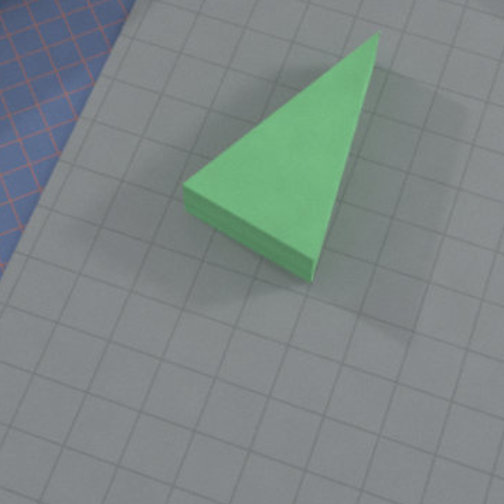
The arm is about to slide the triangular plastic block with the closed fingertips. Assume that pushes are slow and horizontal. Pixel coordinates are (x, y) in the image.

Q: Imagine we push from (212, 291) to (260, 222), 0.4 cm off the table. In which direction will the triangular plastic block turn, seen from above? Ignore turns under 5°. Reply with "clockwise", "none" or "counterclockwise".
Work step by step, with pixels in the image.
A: In the image, it goes mostly up.
The center of mass is at (292, 168). Projected to the push's height, it's at (292, 177).
The push's line passes through the center of mass.
Pushing up, through the center of mass, slides it with almost no turn.
Answer: none
